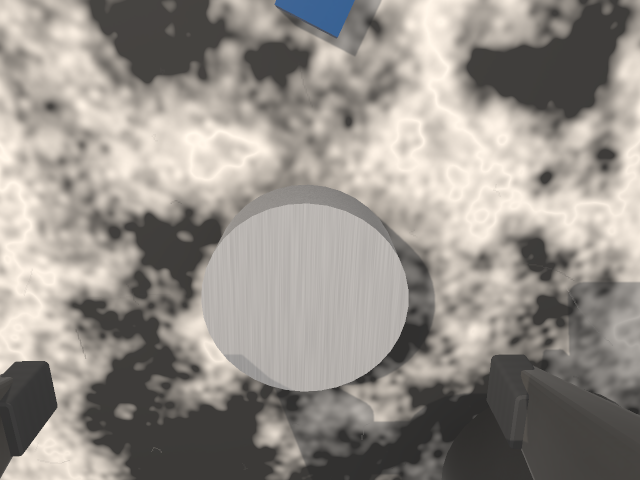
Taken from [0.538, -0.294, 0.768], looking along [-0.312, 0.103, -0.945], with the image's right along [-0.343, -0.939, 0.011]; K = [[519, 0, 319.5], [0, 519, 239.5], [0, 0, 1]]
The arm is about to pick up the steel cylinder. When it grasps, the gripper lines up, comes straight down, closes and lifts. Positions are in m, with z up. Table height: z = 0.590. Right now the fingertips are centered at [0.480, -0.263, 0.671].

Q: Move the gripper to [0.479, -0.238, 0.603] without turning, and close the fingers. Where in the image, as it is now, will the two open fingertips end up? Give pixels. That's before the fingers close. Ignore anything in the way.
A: [86, 288] and [357, 285]

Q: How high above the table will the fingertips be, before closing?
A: 0.013 m

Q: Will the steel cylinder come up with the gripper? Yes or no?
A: No

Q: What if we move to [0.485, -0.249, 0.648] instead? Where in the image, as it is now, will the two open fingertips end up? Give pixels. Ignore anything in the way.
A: [42, 330] and [404, 325]

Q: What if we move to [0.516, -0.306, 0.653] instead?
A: [186, 144] and [612, 140]
